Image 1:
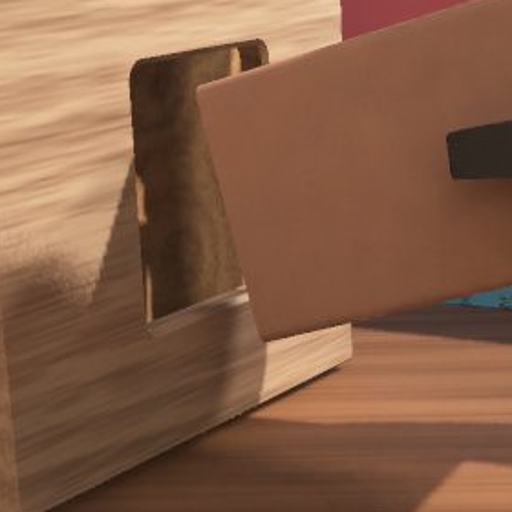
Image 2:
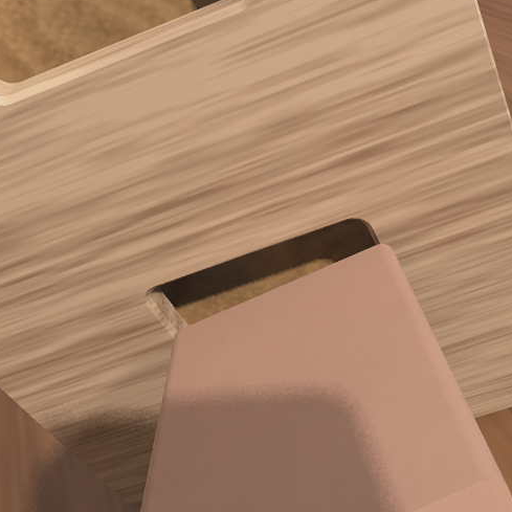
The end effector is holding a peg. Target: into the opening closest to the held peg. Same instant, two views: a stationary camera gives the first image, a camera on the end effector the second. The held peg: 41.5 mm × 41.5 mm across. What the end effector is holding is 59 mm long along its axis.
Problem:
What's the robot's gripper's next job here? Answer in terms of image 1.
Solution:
Tilt the peg's back end 15 degrees toward the bottom of the picture and 8 degrees nearer to the camera, pivoting on its leading end. Move the peg 3 mm toward the top of the picture and 4 mm nearer to the camera. Then slide it straight in.
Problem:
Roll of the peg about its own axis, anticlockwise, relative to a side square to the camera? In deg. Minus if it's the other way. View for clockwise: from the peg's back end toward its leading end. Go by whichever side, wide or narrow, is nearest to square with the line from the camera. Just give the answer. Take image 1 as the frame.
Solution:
1
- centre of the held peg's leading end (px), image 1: [272, 202]
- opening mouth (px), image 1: [209, 183]
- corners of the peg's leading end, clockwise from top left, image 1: [193, 86], [281, 72], [339, 301], [261, 345]
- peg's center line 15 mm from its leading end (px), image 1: [356, 179]
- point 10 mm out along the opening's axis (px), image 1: [261, 184]
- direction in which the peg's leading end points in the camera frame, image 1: [-0.87, 0.16, 0.47]
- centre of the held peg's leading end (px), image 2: [325, 378]
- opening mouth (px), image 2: [299, 333]
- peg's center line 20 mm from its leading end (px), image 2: [337, 449]
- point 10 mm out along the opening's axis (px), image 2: [299, 373]
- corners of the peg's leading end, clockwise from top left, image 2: [169, 334], [388, 239], [462, 416], [267, 502]
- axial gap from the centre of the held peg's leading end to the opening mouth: 10 mm
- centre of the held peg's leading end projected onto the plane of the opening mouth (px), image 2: [323, 338]
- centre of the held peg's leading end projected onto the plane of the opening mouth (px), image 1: [222, 201]
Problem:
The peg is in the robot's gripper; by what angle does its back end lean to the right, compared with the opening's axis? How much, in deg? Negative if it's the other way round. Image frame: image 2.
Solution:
4
